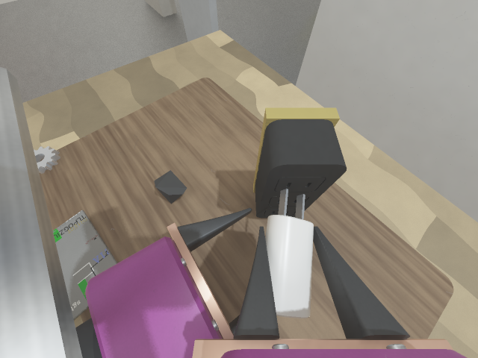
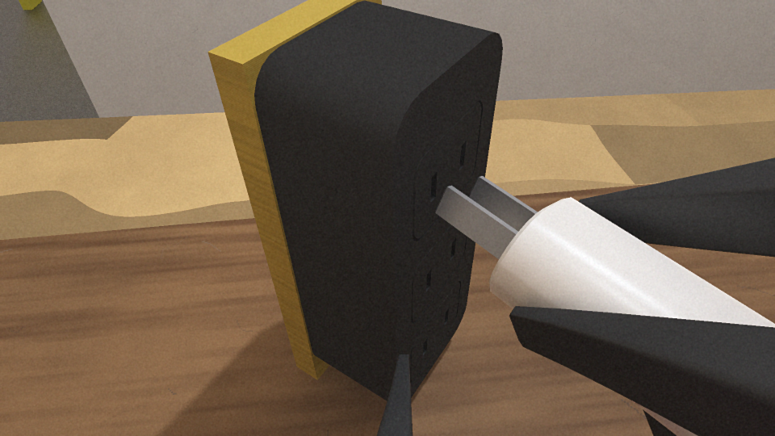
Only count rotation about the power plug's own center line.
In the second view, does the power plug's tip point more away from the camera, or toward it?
Away
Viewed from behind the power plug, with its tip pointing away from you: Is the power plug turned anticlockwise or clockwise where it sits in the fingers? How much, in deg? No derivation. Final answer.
22° clockwise
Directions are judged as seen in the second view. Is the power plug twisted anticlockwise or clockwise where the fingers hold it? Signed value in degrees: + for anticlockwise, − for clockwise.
-22
